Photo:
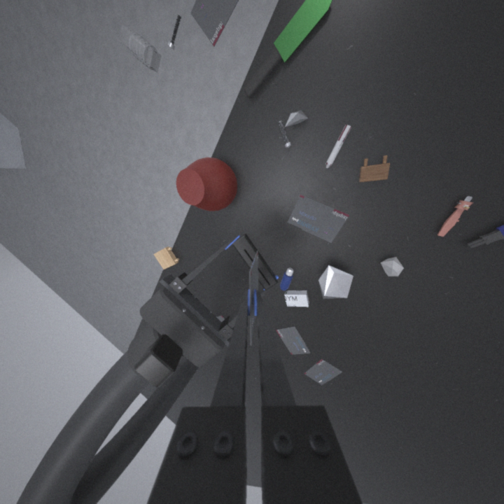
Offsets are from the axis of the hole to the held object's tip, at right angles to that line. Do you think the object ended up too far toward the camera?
No
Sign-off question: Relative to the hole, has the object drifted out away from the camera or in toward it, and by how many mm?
Out away from the camera, 4.1 mm
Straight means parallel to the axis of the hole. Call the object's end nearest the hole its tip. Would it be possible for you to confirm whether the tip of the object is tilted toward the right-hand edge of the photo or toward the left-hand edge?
It is tilted toward the right-hand edge.
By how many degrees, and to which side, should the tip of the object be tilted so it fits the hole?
5° to the left
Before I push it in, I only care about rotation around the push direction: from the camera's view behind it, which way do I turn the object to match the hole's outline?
Counterclockwise
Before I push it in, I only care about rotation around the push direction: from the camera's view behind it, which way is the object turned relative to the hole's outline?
Clockwise
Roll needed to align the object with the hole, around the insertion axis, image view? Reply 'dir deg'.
ccw 34
